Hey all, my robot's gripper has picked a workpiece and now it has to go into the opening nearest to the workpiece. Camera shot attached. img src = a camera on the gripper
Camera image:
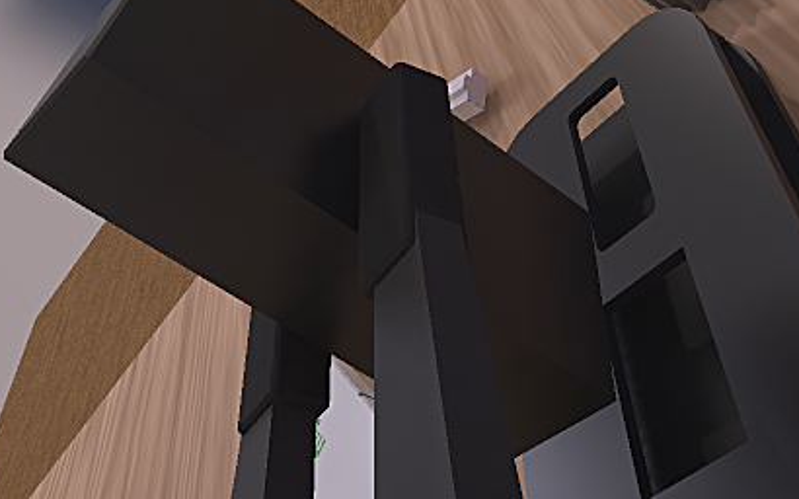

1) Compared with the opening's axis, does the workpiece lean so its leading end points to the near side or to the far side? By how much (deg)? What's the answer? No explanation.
Near side, 1°

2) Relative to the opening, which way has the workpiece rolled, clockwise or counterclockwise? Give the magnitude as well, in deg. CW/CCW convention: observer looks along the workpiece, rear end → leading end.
Clockwise, 1°

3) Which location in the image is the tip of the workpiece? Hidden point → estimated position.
[555, 328]

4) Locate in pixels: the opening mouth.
[663, 365]

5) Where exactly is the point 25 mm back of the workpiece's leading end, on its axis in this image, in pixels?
[427, 244]

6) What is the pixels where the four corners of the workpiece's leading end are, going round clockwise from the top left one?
[509, 274], [589, 218], [615, 400], [515, 457]

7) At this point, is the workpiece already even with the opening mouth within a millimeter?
No

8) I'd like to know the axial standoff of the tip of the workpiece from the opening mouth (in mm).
21.4 mm

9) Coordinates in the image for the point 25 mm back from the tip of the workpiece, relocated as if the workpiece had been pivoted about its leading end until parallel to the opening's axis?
[420, 261]

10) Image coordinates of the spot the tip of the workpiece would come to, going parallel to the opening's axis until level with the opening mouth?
[658, 380]
